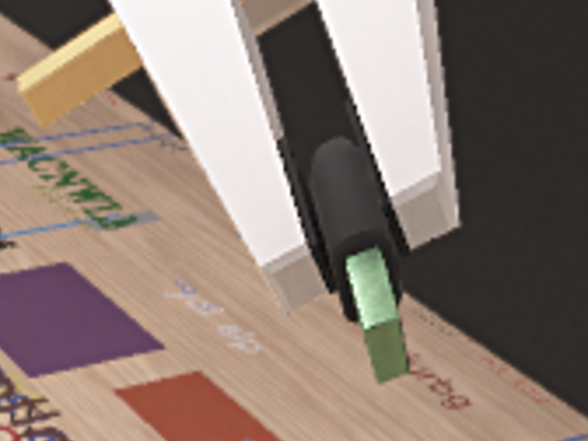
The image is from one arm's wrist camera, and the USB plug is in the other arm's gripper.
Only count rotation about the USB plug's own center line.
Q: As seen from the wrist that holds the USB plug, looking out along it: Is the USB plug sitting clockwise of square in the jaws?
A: no
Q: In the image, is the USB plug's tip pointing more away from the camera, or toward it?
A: toward
